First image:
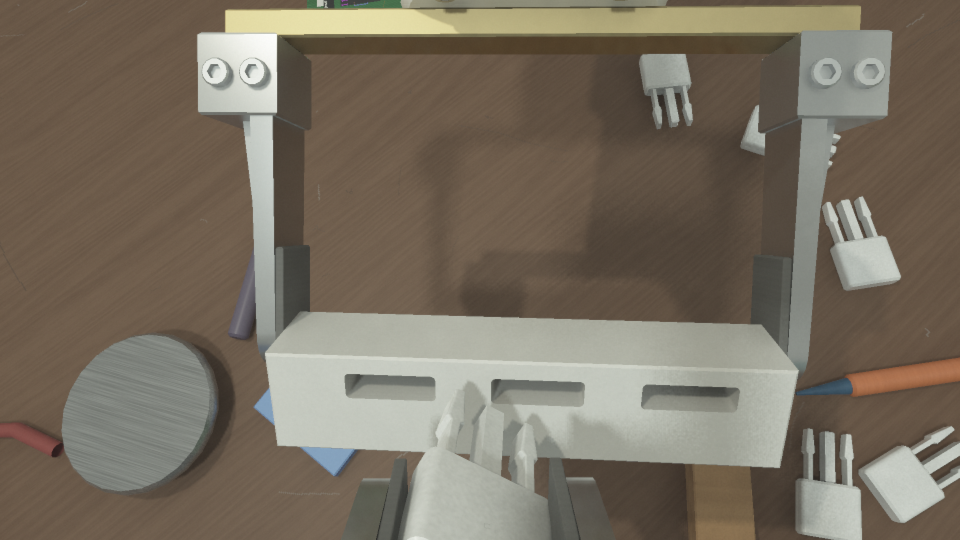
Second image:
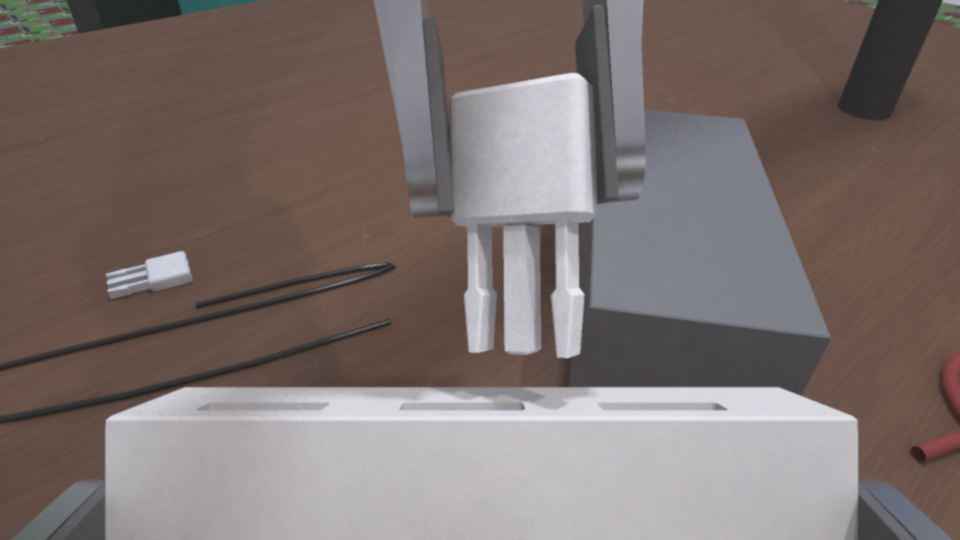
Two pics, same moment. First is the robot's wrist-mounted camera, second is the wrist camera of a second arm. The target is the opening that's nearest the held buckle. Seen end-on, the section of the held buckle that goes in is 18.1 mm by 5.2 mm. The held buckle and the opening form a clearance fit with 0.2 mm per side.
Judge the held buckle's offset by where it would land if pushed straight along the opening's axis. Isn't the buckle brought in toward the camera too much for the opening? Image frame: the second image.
No

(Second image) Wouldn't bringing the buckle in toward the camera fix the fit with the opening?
Yes

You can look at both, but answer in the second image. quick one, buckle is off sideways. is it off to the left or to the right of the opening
to the right

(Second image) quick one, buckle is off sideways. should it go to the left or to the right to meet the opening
to the left

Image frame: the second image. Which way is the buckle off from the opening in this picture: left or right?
right
